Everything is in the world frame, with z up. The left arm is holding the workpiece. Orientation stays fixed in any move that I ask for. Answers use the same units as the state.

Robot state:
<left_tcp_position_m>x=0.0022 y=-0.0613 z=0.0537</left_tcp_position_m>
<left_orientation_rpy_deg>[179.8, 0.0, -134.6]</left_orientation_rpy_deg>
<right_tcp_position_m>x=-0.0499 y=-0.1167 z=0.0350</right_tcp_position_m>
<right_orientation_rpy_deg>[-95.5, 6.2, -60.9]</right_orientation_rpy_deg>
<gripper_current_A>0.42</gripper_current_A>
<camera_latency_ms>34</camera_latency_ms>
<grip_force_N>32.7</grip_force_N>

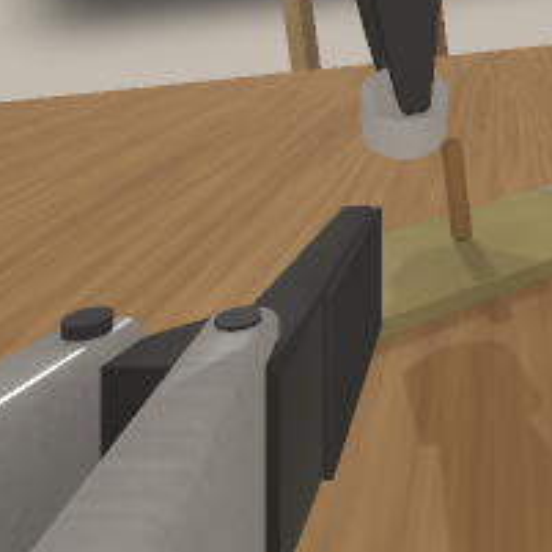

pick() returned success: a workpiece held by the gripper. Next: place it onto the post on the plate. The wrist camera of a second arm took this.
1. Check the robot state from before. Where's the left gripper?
x=0.0022 y=-0.0613 z=0.0537
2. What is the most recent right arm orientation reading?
[-95.5, 6.2, -60.9]
